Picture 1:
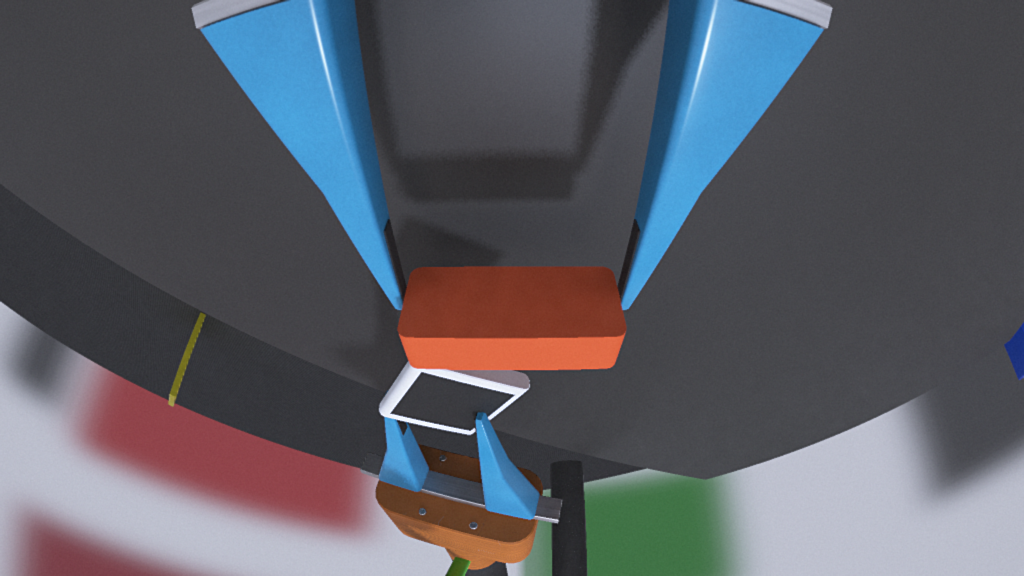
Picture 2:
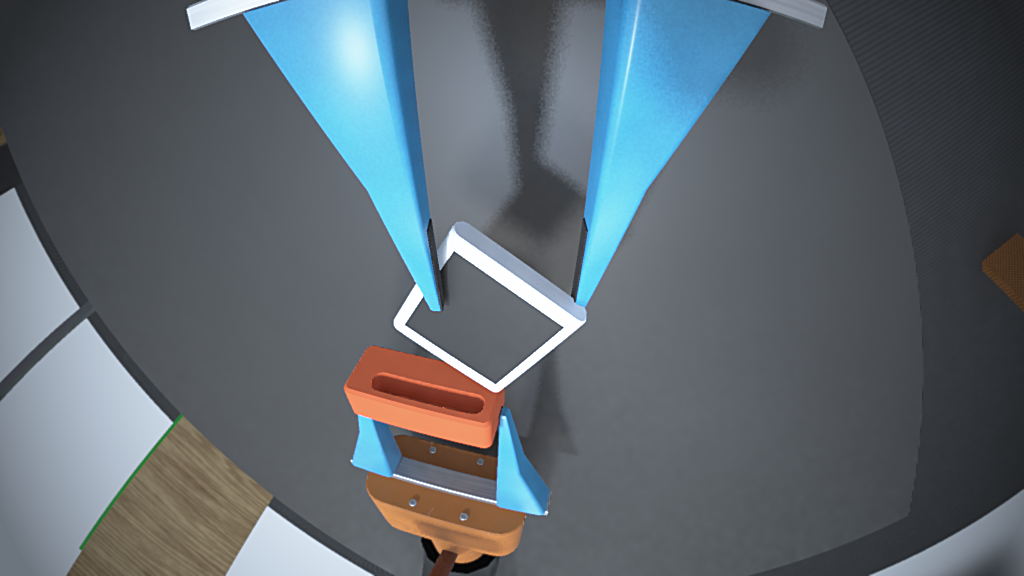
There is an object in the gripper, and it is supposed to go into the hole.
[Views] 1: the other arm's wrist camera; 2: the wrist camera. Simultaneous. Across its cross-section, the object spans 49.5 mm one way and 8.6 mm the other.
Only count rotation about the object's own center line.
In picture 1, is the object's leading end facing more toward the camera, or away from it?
Toward
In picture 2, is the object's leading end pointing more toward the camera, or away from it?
Away
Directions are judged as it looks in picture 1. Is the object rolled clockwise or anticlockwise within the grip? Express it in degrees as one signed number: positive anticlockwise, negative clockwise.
18.9
